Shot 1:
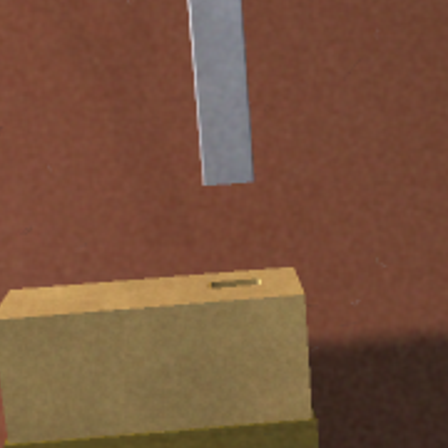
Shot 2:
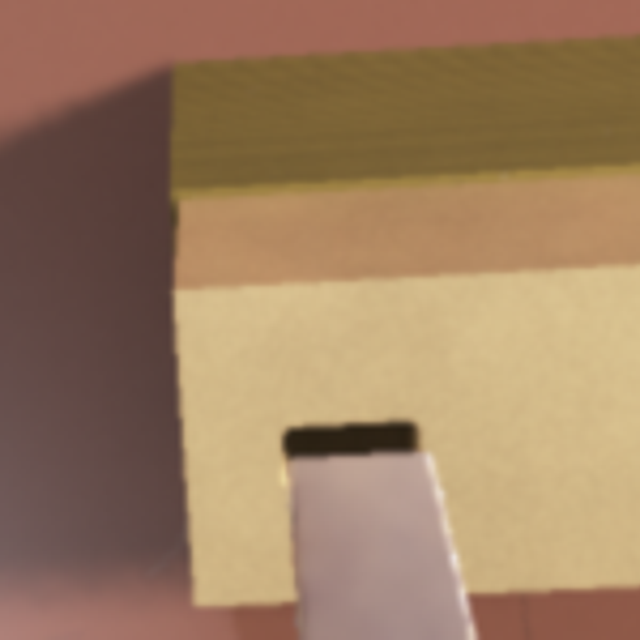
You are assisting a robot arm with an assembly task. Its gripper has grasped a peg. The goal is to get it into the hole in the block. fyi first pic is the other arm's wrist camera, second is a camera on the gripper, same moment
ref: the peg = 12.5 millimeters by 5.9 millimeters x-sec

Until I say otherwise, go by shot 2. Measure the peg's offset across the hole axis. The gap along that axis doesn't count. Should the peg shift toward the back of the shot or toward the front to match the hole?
Toward the back
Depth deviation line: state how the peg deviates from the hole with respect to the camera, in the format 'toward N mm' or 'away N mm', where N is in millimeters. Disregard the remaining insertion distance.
toward 8.0 mm
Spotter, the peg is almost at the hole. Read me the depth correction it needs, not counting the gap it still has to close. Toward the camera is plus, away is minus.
-8.0 mm
